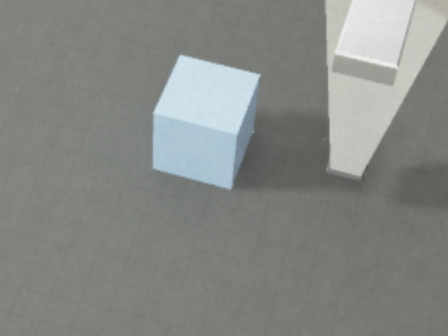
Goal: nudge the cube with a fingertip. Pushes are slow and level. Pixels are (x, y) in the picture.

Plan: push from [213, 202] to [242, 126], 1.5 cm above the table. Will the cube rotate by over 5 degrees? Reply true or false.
true
